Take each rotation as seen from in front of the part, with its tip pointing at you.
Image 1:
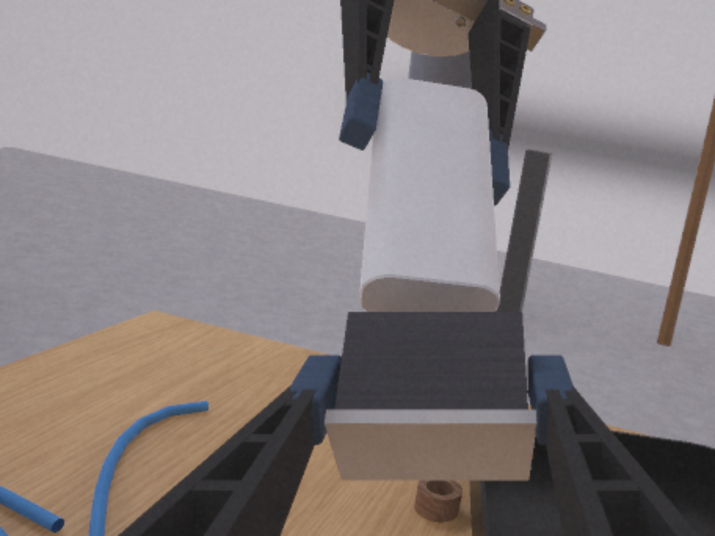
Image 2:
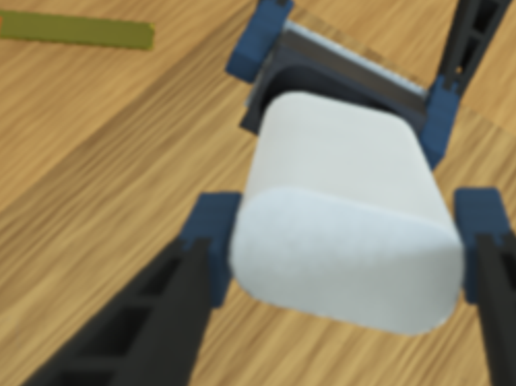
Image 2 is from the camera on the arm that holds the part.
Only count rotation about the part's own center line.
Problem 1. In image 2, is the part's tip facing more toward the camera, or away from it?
away
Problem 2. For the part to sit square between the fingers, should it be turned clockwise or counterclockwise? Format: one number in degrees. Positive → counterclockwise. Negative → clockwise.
-16
